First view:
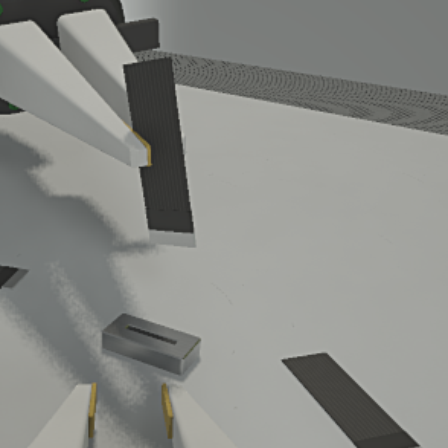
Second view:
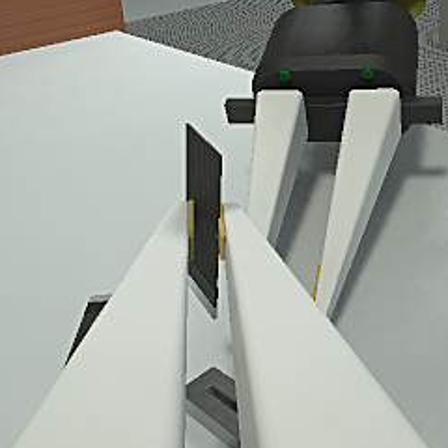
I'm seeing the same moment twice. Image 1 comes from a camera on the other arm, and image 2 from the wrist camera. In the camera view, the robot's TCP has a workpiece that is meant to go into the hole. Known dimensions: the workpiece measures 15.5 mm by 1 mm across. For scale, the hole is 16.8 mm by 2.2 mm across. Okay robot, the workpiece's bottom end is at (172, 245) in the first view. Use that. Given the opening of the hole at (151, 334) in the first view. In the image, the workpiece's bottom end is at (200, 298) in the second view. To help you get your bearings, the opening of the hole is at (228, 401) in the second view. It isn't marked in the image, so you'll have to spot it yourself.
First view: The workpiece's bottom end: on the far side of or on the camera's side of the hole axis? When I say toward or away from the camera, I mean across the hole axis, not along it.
camera's side
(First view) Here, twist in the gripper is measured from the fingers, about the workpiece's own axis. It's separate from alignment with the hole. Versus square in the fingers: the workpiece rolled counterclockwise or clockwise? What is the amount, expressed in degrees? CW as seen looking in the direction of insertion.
counterclockwise, 28°
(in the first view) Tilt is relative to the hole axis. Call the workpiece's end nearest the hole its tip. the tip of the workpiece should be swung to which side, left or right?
left
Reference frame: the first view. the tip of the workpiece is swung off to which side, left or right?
right
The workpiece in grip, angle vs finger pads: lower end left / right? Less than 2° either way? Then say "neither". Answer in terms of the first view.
neither
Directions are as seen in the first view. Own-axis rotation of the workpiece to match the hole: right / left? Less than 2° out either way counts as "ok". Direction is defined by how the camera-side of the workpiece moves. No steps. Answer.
right
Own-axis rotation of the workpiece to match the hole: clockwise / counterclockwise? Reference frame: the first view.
counterclockwise
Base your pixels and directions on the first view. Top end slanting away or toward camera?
away
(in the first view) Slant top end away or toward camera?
toward
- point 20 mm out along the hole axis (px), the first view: (154, 275)
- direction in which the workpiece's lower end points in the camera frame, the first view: [0.17, 0.90, 0.40]
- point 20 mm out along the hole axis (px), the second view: (219, 339)
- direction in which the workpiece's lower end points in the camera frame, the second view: [-0.02, 0.86, 0.50]
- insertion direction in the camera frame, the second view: [0.13, 0.93, 0.33]
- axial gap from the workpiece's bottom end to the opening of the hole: 30.5 mm
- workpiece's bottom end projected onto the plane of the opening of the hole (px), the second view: (215, 394)
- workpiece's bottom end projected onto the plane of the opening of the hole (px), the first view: (166, 337)
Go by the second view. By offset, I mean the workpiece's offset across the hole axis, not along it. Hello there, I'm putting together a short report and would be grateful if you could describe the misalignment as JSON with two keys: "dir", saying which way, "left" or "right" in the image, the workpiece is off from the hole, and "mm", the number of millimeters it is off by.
{"dir": "left", "mm": 3.4}
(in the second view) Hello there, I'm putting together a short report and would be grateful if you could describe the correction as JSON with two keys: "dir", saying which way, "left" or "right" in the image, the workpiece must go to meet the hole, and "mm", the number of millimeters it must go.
{"dir": "right", "mm": 3.4}
